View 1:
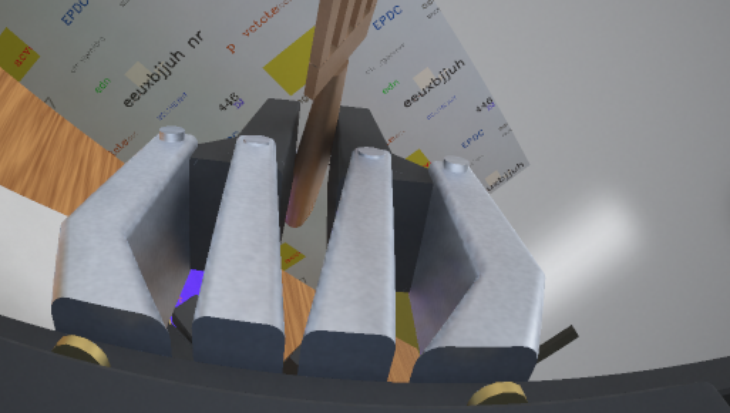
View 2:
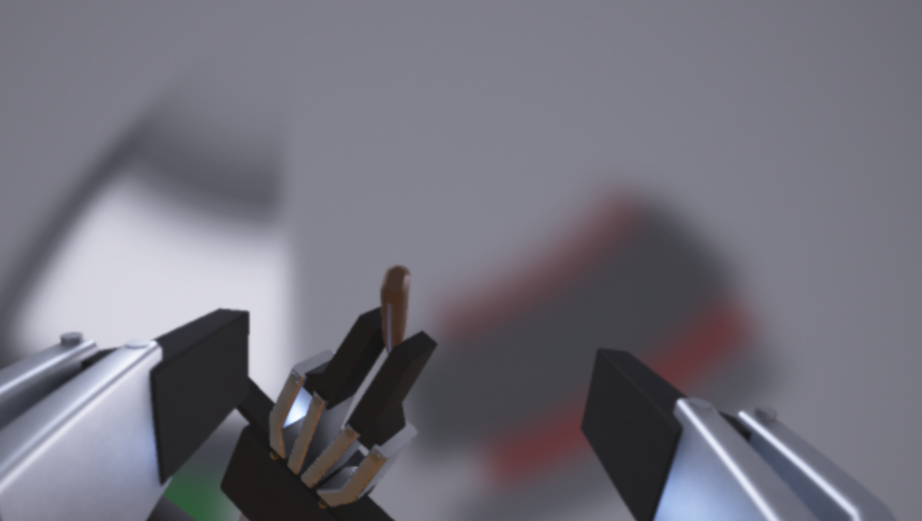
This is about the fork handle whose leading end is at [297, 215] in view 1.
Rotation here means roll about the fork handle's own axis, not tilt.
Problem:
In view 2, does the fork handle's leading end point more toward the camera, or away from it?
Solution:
Toward

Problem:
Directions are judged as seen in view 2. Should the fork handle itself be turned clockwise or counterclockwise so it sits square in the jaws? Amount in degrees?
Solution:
29 deg clockwise

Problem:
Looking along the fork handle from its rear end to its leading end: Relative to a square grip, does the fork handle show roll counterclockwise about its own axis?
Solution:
No

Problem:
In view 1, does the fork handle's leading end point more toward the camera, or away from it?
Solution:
Away

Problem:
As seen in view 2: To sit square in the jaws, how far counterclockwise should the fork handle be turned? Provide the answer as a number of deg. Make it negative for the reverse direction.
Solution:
-29
